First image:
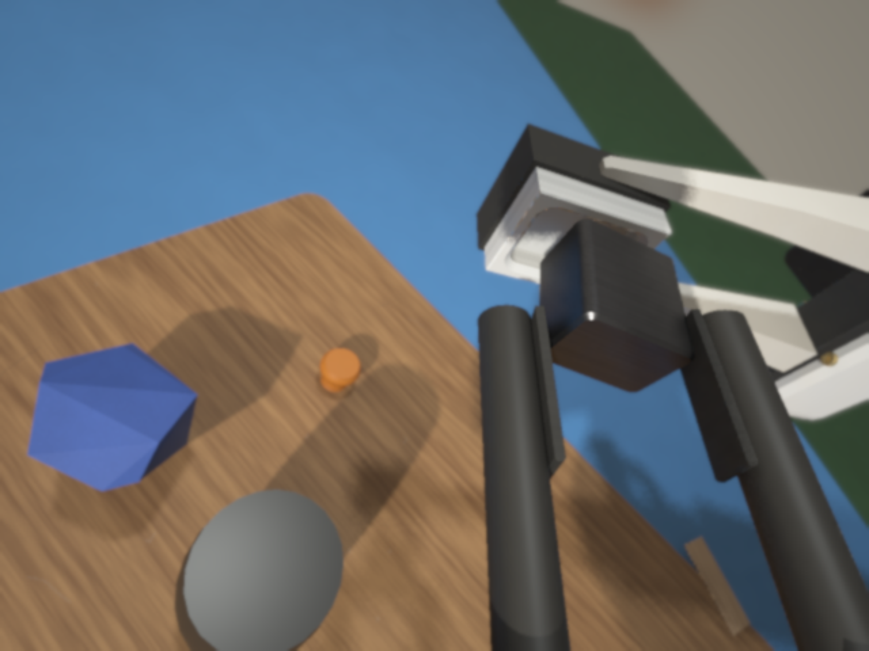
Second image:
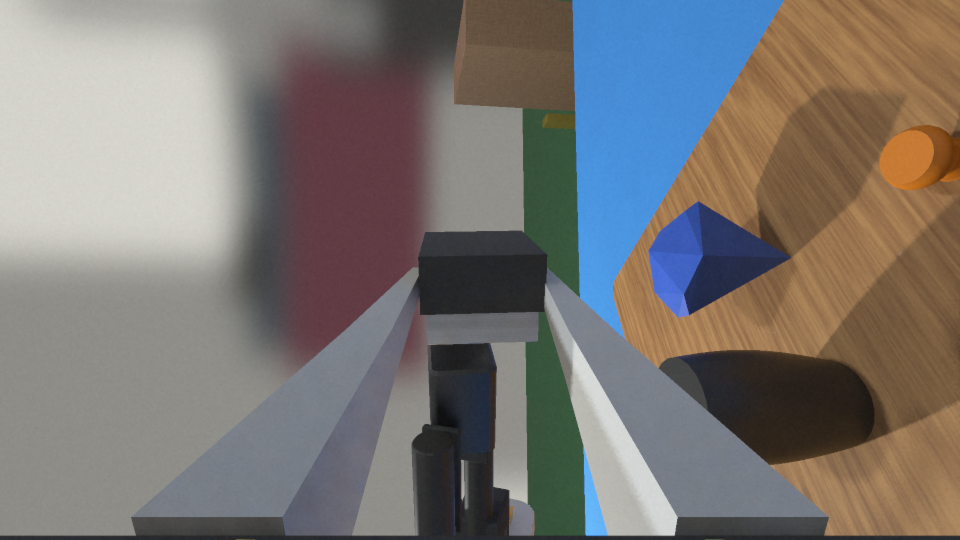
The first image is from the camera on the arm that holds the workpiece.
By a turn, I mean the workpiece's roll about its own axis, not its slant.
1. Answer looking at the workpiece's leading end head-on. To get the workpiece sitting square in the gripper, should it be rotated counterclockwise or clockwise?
Clockwise

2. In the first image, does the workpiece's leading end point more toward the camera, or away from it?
Away
